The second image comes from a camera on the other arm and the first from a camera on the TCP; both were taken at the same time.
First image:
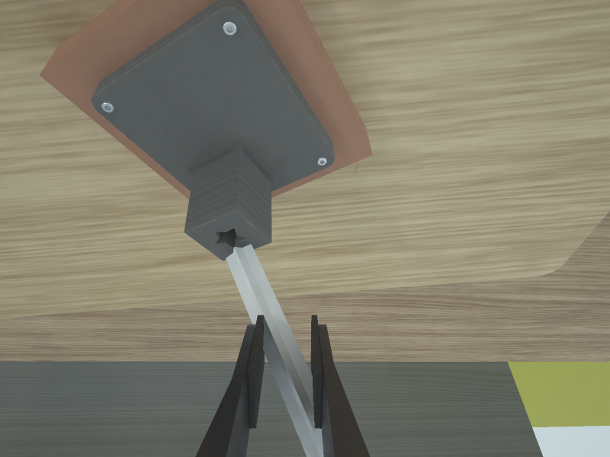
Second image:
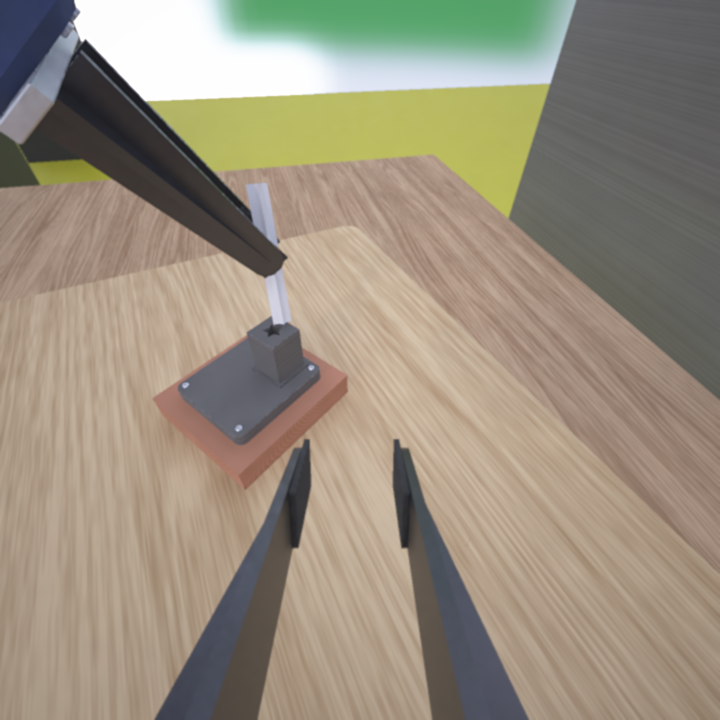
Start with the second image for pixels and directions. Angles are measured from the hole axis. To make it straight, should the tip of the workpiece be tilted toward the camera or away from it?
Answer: The tip should be tilted 22° away from the camera.

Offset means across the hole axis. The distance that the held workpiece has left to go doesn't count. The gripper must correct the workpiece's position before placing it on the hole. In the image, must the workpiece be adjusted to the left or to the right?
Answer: To the left

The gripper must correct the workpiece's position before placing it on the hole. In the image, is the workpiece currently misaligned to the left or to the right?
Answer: To the right

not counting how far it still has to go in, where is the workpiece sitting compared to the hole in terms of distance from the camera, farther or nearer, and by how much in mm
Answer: farther, 4.4 mm
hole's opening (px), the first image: (228,238)
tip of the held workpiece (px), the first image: (240,253)
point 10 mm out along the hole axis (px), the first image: (227,260)
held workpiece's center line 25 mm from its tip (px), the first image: (264,308)
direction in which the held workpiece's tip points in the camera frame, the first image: [-0.41, -0.75, 0.52]
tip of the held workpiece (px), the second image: (282,321)
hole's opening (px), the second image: (273,330)
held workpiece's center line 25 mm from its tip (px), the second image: (274,282)
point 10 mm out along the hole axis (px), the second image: (270,317)
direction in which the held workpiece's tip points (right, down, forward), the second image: [0.09, 0.90, 0.42]
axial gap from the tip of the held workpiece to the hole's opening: 2.1 mm
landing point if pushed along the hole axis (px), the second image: (282,324)
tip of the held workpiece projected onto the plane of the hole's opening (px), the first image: (240,248)

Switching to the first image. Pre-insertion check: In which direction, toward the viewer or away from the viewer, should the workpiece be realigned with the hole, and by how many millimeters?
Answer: Toward the viewer, 6.2 mm

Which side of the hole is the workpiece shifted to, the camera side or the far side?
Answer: The far side, 6.2 mm.
